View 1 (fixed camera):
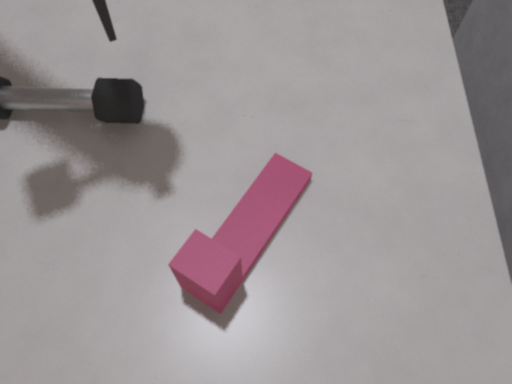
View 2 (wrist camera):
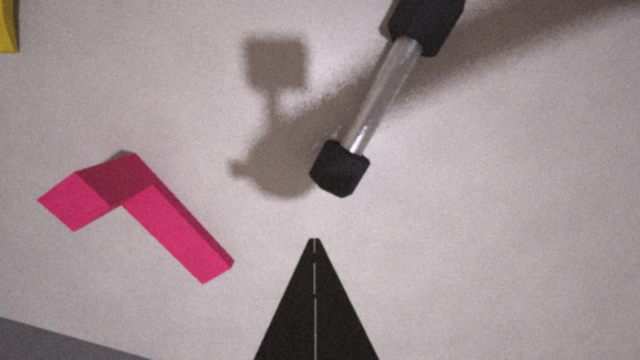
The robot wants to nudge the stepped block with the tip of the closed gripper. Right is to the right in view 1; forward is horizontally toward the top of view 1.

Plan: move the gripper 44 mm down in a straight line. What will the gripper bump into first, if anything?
Nothing
